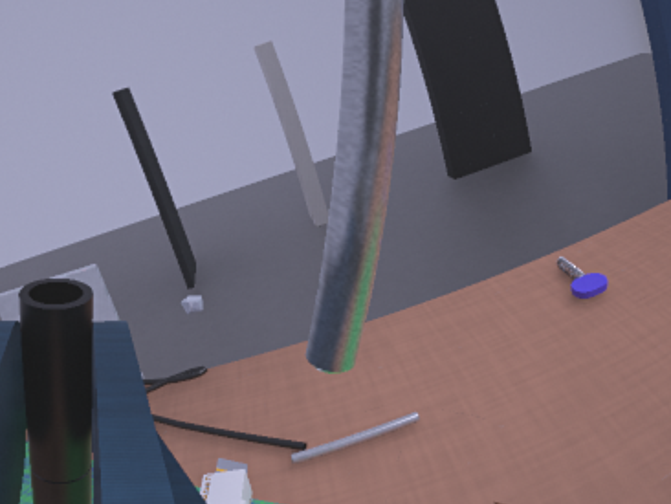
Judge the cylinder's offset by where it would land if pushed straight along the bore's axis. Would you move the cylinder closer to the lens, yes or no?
No

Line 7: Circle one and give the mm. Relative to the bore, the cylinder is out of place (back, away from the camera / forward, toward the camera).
Forward, toward the camera, 13 mm

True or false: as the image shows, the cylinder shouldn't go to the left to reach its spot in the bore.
False
